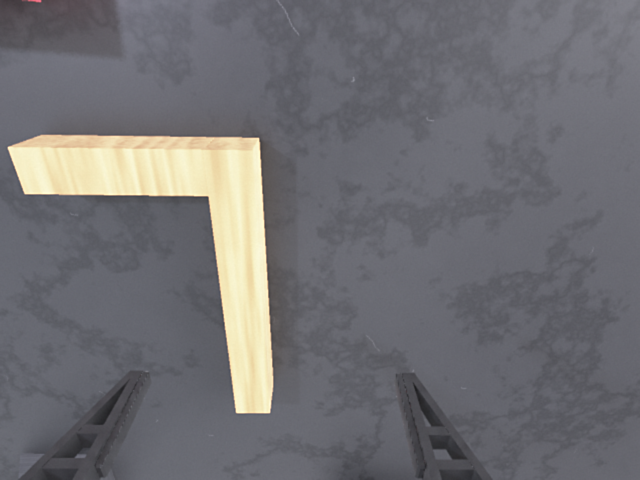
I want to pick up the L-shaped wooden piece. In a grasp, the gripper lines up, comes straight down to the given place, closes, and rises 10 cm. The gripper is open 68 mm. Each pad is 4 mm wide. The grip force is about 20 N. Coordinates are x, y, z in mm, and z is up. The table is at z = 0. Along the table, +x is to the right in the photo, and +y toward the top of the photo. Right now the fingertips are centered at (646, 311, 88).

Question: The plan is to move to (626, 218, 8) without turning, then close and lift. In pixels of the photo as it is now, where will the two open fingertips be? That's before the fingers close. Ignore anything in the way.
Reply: (201, 382) and (319, 383)

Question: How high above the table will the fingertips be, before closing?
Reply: 8 mm

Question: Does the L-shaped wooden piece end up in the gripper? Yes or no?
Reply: Yes

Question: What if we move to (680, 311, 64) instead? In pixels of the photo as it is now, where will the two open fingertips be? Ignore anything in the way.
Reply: (279, 318) and (480, 320)

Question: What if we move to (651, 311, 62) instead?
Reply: (193, 315) and (393, 318)

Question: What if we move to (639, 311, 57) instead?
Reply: (162, 306) and (356, 309)

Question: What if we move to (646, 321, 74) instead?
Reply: (162, 314) and (388, 317)

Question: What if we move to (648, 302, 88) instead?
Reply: (161, 397) and (395, 399)

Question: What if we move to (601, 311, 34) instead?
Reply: (89, 271) and (258, 273)

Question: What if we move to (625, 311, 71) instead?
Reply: (105, 334) and (319, 336)

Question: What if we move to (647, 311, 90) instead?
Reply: (151, 381) and (397, 383)
